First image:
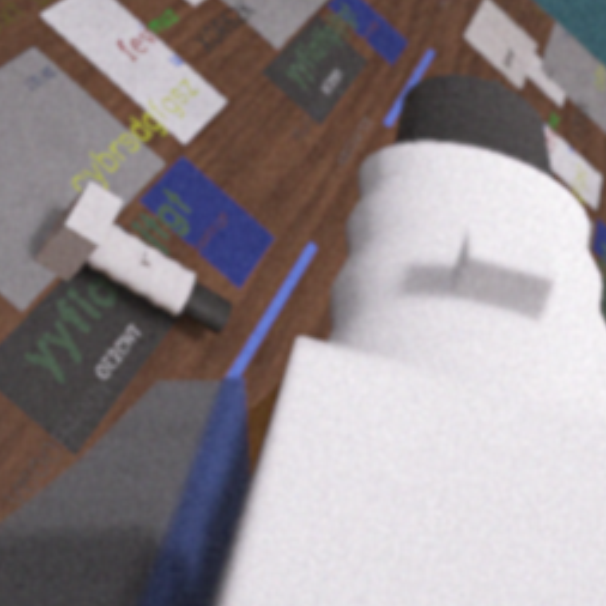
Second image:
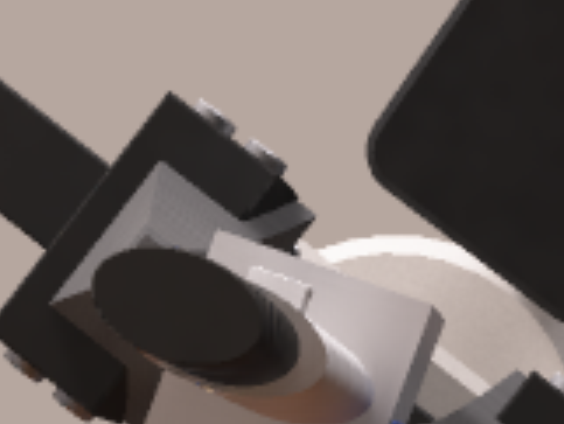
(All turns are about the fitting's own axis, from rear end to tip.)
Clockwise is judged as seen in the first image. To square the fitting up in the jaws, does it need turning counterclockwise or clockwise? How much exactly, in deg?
Counterclockwise, 18°
